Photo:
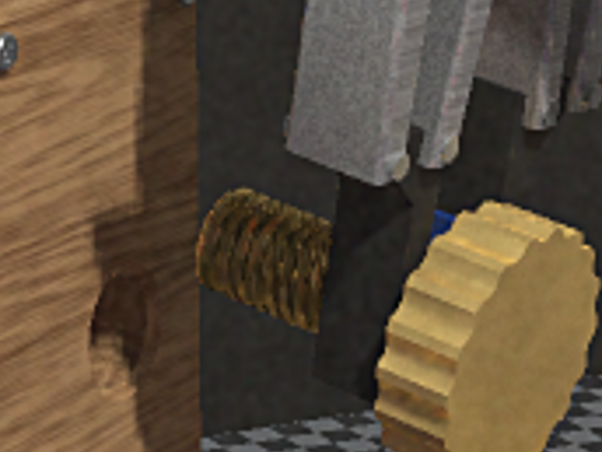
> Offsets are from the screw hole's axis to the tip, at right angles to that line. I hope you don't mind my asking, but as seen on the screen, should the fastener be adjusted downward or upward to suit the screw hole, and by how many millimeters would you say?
Downward, 20 mm

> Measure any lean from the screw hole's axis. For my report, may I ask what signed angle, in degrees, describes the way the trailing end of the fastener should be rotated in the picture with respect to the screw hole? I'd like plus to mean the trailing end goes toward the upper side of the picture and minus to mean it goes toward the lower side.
+11.9°
